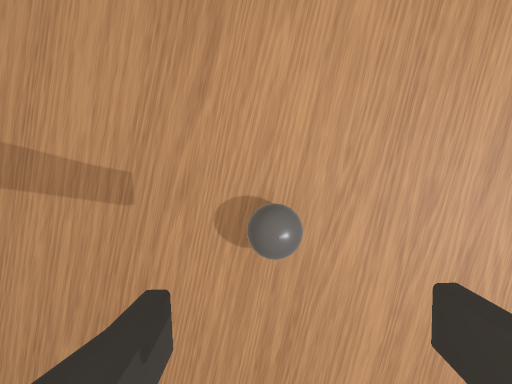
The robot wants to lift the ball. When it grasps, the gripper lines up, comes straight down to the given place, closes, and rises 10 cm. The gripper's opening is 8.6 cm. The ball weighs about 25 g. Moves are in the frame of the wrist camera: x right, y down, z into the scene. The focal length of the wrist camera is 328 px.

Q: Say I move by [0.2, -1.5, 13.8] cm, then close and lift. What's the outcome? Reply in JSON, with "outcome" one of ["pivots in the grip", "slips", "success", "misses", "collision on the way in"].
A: {"outcome": "success"}

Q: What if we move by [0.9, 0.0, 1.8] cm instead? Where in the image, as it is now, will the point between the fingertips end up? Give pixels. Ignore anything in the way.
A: [317, 301]

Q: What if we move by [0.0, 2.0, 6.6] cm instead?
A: [284, 307]

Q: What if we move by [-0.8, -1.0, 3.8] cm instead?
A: [272, 262]

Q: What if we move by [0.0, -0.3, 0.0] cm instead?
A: [301, 311]
